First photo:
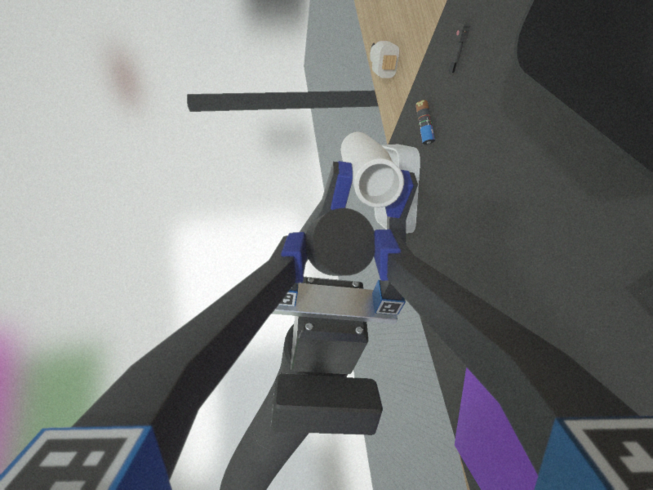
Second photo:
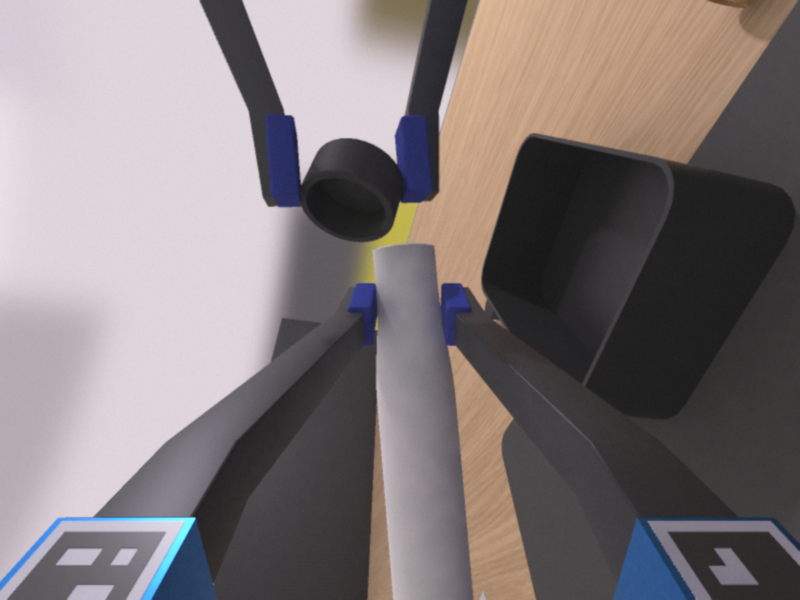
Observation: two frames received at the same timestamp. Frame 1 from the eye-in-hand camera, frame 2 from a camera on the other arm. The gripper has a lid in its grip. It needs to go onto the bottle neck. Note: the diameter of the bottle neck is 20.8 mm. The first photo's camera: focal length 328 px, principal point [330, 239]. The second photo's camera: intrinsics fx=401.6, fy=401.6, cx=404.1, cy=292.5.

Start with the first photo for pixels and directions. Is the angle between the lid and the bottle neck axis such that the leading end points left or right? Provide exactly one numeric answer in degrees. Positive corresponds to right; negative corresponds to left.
-26
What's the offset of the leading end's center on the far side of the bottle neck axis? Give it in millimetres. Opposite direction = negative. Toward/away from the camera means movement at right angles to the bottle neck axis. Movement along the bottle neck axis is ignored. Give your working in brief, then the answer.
The first photo: leading end at [334, 244], bottle neck at [379, 184]
The second photo: leading end at [346, 210], bottle neck at [403, 248]
Let g be the gap along the axis, d the offset away from the first photo's camera, and s the offset to the right in the first photo
s ≈ -24.1 mm
In the first photo it looks 11.4 mm out along the axis: 0.25 g + 0.91 d + 0.33 s = 11.4
In the second photo it looks 11.4 mm out along the axis: 0.99 g + 0.14 d - 0.06 s = 11.4
Solving: g = 7.3 mm, d = 19.3 mm
Answer: 19.3
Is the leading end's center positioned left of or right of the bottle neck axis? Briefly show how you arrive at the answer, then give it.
Leading end at [334, 244], bottle neck at [379, 184]
Gap along the axis ≈ 7.5 mm
Pushed straight on, it lands at [334, 238]
Its miss has a component of 55.7 px left
Scale that way ≈ 2.31 px/mm
Offset = 55.7 / 2.31 = 24.1 mm
Answer: left
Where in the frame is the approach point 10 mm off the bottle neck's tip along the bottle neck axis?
[382, 189]
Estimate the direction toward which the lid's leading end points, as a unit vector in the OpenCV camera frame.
[-0.33, 0.11, 0.94]
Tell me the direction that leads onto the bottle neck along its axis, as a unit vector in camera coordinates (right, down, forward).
[0.01, -0.37, 0.93]
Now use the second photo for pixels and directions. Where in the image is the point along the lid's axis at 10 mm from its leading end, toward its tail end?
[355, 185]
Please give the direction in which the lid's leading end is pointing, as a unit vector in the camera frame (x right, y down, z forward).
[-0.19, 0.83, -0.53]
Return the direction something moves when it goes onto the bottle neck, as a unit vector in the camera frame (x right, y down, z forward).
[0.08, 1.00, -0.04]
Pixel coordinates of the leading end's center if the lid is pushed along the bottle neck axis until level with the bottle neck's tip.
[348, 237]
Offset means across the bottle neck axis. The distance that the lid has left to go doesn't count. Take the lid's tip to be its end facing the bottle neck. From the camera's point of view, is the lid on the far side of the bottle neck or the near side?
The near side
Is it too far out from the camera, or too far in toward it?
Too far in toward the camera, 26.2 mm.
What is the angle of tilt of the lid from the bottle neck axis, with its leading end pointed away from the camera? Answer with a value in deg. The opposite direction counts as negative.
-30
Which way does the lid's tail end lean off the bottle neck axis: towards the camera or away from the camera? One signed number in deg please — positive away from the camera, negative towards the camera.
30
